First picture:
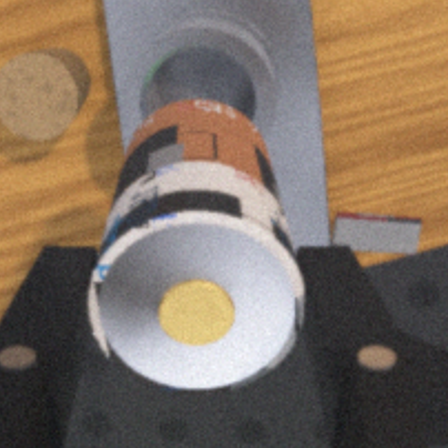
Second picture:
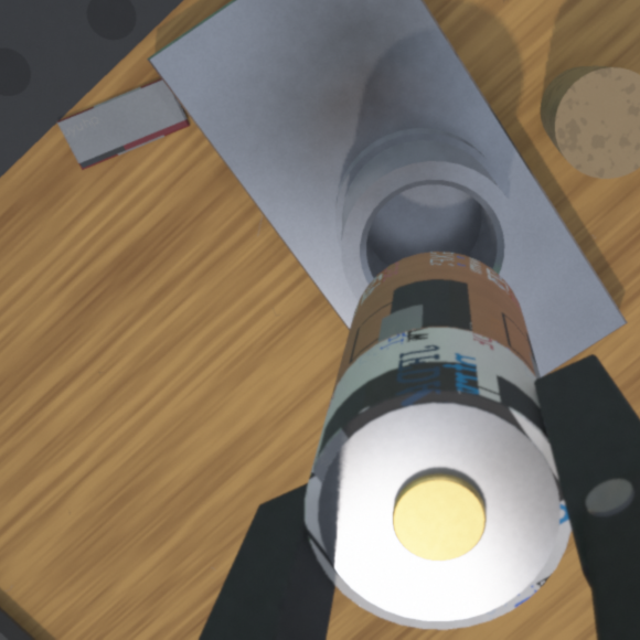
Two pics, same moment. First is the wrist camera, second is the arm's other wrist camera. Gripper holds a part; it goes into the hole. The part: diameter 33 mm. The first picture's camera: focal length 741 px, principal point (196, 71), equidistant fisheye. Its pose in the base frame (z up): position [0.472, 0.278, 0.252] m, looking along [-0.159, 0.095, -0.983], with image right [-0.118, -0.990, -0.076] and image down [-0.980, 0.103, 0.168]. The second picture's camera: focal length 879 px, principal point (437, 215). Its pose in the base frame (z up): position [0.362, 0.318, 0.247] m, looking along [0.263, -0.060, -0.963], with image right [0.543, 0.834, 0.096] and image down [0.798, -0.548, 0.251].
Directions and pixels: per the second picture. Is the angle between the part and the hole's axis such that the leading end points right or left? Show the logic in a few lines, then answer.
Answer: Leading end at (438, 334)
50 mm back along its center line: (438, 469)
If it were straight, that would be at (474, 476)
The difference has a component of 32.4 px left
At about 7.42 px/mm, that's 32.4 / 7.42 = 4.4 mm
Its tail end leans asin(4.4 / 50) = 5° that way, so its leading end points right
Final answer: Right
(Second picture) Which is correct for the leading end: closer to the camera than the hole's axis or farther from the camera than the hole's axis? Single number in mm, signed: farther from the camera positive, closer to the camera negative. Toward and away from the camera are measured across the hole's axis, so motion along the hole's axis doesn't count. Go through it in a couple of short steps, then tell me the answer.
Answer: The second picture: leading end at (438, 334), hole at (432, 250)
The first picture: leading end at (196, 168), hole at (200, 103)
Let g be the gap along the axis, d the offset away from the second picture's camera, and s the offset to the right in the second picture
s ≈ -3.8 mm
In the second picture it looks 15.5 mm out along the axis: 0.3 g + 0.95 d + 0.03 s = 15.5
In the first picture it looks 14.2 mm out along the axis: 0.22 g - 0.97 d + 0.12 s = 14.2
Solving: g = 58.1 mm, d = -1.9 mm
Final answer: -1.9
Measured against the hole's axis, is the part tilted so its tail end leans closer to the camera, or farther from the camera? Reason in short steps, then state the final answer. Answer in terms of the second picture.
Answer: Leading end at (438, 334)
50 mm back along its center line: (438, 469)
If it were straight, that would be at (474, 476)
The difference has a component of 15.4 px closer to the camera
At about 6.57 px/mm, that's 15.4 / 6.57 = 2.3 mm
Its tail end leans asin(2.3 / 50) = 3° that way, so its leading end points farther from the camera
Final answer: Closer
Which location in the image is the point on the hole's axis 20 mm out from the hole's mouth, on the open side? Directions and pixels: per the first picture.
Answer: (195, 119)
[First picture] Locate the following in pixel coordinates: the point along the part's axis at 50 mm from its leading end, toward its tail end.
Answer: (196, 276)
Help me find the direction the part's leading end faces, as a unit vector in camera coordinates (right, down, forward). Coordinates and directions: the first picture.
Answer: [0.00, -0.23, 0.97]
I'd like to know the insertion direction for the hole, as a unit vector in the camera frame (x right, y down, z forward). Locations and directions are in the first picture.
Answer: [0.08, -0.17, 0.98]
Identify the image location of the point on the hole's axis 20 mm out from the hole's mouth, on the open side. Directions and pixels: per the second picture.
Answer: (440, 275)
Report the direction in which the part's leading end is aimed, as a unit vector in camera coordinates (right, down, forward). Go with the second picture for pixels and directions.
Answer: [0.00, -0.23, 0.97]
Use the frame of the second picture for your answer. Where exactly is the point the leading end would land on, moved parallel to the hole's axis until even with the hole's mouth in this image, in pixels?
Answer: (416, 247)
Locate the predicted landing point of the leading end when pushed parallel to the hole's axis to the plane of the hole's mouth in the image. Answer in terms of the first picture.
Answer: (211, 112)
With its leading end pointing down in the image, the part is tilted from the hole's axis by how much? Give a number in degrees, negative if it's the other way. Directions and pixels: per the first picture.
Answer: -4
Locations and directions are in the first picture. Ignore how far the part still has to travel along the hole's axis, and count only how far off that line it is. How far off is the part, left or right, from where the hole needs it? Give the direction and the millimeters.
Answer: 3.3 mm right
